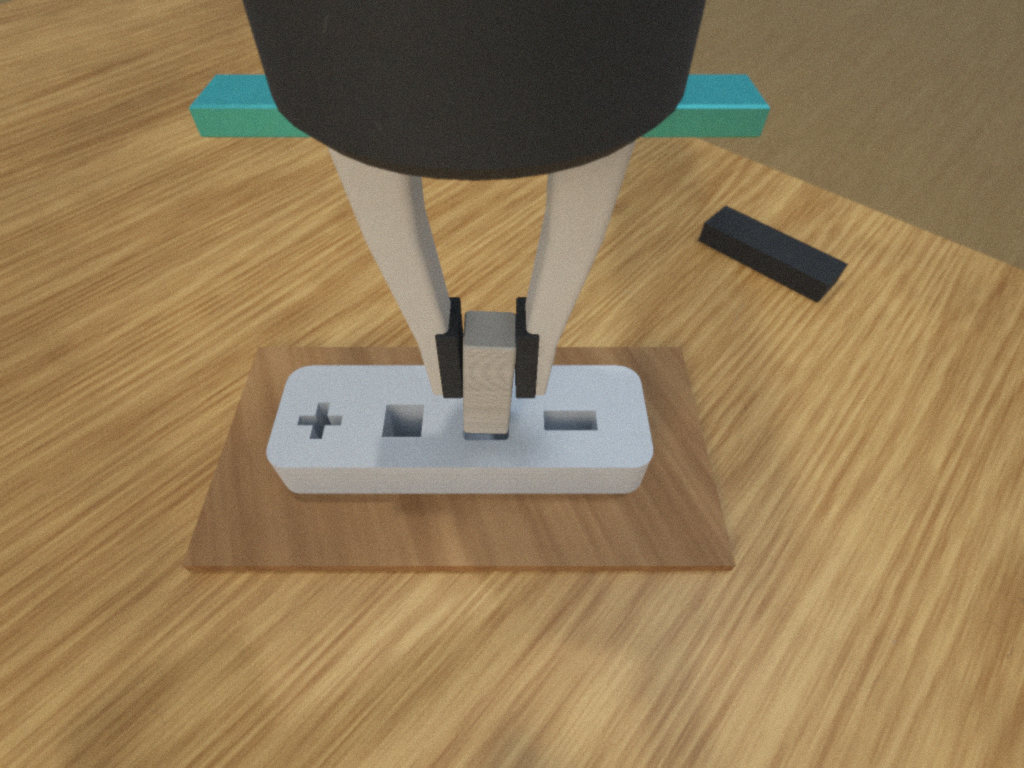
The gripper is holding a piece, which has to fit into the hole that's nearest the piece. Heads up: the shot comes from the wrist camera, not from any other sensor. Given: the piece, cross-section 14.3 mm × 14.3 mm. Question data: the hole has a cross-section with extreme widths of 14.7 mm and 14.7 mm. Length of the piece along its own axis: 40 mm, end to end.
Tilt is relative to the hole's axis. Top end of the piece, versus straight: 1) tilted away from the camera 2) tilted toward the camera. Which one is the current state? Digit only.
1
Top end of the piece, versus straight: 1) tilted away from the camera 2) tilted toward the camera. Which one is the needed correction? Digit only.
2
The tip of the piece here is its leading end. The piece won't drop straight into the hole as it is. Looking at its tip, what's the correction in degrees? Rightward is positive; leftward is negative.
+3.2°
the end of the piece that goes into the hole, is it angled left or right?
left
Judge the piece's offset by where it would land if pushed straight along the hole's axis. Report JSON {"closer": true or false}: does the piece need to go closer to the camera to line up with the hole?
{"closer": false}
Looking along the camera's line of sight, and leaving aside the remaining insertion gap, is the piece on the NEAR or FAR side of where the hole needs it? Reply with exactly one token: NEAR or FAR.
NEAR
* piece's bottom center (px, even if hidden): x=486, y=415
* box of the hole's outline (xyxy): [463, 402, 508, 439]
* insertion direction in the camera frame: [0.00, 0.60, 0.80]
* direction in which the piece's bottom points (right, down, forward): [-0.05, 0.62, 0.78]
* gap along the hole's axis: 5 mm
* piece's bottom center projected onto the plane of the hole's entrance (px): x=486, y=424
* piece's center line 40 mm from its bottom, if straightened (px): x=482, y=332
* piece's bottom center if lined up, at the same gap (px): x=486, y=411
